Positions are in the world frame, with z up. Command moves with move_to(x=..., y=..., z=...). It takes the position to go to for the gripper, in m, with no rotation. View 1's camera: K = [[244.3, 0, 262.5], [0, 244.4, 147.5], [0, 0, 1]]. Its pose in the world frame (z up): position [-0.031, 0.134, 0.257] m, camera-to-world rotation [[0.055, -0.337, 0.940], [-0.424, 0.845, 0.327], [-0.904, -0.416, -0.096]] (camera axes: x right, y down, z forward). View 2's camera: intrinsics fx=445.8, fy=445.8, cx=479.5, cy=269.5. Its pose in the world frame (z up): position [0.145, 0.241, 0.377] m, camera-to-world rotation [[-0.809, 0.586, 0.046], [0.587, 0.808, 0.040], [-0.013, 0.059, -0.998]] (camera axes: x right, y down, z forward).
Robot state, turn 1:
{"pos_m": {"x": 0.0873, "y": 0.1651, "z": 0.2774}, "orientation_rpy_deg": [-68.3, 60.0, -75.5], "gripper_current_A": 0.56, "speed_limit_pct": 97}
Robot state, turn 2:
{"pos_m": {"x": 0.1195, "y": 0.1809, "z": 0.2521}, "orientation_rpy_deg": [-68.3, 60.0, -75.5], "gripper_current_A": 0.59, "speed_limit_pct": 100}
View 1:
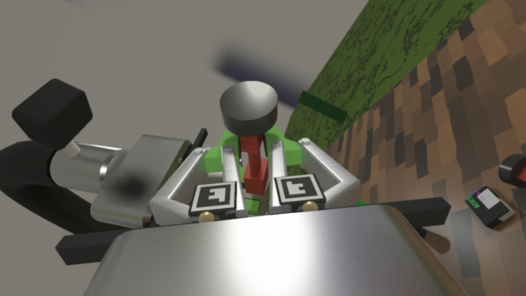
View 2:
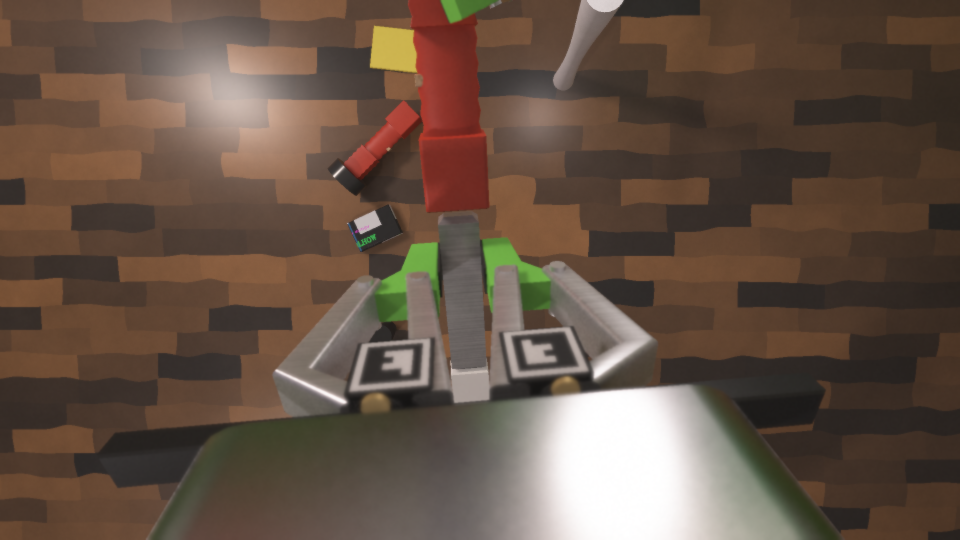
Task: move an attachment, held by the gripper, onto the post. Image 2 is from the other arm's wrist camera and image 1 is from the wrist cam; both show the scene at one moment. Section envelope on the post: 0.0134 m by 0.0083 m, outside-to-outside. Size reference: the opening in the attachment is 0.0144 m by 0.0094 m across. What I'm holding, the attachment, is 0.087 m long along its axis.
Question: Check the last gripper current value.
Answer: 0.59 A

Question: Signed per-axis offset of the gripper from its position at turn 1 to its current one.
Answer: {"x": 0.0322, "y": 0.0158, "z": -0.0253}

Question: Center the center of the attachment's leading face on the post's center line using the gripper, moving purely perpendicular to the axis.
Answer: move_to(x=0.1197, y=0.1808, z=0.2521)
